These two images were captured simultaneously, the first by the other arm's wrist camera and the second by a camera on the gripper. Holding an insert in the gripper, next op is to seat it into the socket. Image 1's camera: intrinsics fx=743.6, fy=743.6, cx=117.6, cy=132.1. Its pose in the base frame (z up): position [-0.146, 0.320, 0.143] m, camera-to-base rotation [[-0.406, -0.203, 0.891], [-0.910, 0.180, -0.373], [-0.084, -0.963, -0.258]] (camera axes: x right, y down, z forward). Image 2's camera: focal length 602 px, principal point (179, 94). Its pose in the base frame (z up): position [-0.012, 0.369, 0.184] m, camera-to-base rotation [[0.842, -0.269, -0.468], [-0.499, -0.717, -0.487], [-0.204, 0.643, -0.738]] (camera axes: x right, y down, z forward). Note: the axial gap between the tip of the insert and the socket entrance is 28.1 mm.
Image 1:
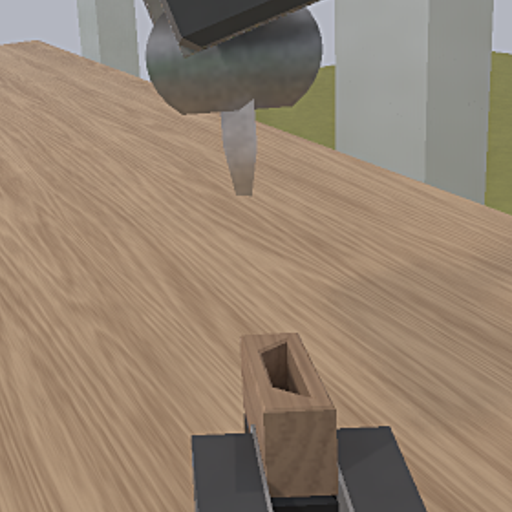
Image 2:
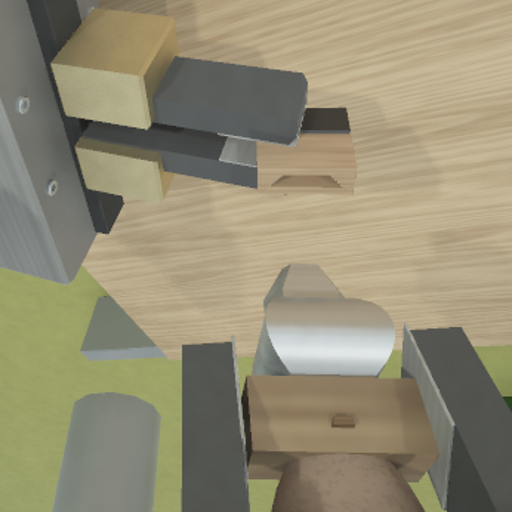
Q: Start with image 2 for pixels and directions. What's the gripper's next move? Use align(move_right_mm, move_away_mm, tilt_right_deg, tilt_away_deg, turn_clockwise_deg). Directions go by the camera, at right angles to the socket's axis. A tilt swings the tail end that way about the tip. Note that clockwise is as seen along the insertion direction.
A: align(2.3, 5.1, -5, 0, -7)
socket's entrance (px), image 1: (282, 366)
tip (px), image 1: (243, 191)
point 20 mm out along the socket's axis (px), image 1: (277, 239)
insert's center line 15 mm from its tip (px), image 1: (236, 87)
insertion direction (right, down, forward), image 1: [0.07, 0.99, 0.14]
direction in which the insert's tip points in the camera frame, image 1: [0.08, 0.99, 0.06]
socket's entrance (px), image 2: (306, 182)
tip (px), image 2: (303, 266)
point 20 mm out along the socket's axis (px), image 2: (312, 248)
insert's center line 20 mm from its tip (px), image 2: (319, 356)
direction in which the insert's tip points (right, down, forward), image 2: [0.00, -0.64, 0.77]
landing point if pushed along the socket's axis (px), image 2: (295, 169)
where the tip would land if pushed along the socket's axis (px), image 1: (252, 376)

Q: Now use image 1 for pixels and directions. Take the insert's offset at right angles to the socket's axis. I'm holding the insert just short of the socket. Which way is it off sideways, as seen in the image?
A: Left.

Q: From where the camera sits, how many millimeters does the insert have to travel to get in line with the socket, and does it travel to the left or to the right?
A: 4.4 mm, to the right
